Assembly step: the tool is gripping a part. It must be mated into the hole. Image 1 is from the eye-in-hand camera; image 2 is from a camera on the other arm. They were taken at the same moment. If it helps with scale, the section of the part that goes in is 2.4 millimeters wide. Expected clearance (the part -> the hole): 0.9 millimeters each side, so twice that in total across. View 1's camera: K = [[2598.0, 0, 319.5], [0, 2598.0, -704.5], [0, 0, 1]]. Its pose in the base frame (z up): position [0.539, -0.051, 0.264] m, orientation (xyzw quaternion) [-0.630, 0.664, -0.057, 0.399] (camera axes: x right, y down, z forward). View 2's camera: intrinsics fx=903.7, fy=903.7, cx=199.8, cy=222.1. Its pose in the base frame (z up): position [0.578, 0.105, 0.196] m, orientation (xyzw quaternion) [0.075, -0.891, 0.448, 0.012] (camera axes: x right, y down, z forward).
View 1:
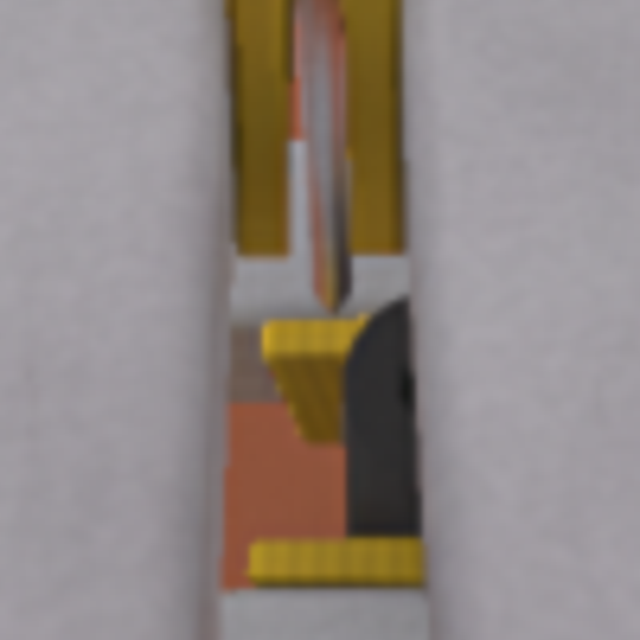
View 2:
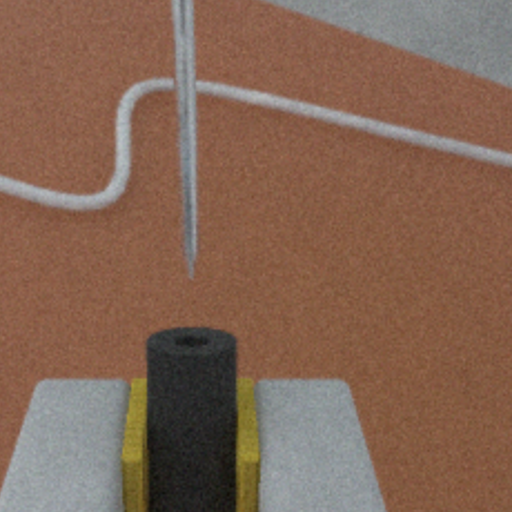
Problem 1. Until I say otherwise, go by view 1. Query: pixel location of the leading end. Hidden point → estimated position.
(333, 313)
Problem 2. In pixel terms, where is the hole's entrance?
(437, 384)
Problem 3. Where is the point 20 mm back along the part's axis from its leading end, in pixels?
(325, 137)
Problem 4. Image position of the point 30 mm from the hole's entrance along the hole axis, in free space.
(445, 148)
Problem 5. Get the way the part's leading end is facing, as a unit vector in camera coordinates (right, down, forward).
[0.03, 0.73, 0.68]
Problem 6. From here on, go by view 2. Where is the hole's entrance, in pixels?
(191, 340)
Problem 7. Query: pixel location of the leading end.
(191, 278)
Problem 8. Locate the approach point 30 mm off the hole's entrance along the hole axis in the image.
(191, 101)
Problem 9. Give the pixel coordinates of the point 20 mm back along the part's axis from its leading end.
(185, 108)
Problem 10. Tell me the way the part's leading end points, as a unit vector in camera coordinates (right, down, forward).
[0.03, 0.98, 0.20]
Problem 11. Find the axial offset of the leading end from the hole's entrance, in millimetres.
9.6 mm
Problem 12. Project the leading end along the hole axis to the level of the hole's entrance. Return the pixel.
(191, 356)
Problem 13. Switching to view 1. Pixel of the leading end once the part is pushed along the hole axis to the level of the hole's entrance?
(336, 381)
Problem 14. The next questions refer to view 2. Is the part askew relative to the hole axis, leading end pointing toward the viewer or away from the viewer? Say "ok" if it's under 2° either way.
ok
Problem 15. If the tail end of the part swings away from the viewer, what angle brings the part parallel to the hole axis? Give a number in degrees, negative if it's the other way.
0
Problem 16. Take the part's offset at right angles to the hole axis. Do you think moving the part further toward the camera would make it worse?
Yes
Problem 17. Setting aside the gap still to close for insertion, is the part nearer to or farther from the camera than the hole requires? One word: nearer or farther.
nearer
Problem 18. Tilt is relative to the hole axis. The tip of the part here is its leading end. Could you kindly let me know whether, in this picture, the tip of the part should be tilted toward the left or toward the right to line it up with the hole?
The tip should be tilted toward the left.
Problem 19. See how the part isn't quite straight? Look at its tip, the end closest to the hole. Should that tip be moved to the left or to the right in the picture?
Left
